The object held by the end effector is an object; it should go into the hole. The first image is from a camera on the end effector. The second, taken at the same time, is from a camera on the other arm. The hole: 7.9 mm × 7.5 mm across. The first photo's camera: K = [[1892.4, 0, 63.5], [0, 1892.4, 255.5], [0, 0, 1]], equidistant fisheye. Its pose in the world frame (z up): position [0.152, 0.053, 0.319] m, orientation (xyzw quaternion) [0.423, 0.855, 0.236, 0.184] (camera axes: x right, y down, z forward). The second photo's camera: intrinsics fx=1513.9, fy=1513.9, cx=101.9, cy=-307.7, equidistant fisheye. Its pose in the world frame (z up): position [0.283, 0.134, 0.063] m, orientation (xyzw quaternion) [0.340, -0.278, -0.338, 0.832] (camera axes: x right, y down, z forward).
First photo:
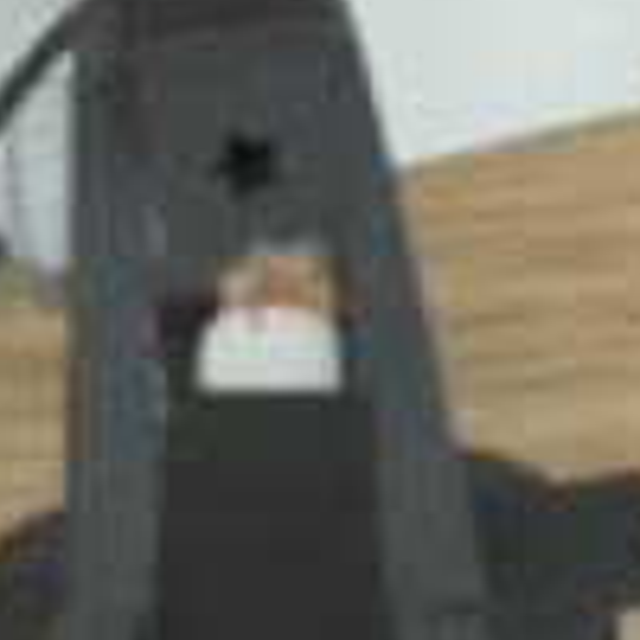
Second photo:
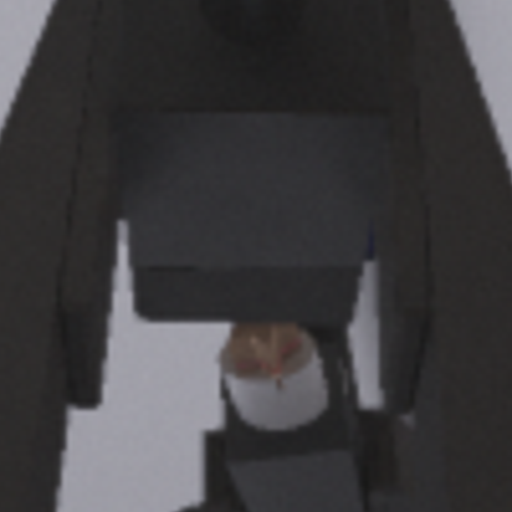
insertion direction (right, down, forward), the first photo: [-0.05, -0.51, 0.86]
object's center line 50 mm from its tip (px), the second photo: (305, 471)
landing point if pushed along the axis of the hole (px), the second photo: (259, 215)

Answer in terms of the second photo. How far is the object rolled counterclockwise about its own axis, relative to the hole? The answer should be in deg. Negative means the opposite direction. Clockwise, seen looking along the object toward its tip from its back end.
-6
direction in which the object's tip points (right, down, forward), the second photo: [-0.21, -0.73, -0.65]
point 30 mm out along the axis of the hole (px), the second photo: (242, 367)

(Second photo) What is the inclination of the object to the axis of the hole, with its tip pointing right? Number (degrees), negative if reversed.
-8

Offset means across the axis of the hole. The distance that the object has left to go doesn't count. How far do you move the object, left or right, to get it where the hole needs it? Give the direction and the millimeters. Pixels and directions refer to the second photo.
1.0 mm left

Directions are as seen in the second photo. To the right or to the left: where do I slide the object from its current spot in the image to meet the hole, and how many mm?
To the left, 1.0 mm
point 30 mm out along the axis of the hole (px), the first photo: (302, 355)
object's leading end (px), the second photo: (254, 316)
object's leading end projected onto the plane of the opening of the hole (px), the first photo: (235, 150)
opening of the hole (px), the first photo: (248, 166)
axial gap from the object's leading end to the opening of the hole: 21.2 mm
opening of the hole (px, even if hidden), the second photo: (247, 234)
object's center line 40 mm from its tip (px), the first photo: (267, 620)

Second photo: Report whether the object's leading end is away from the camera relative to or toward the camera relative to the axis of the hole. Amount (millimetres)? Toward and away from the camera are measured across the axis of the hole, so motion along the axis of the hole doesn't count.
away, 1.9 mm
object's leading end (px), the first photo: (270, 275)
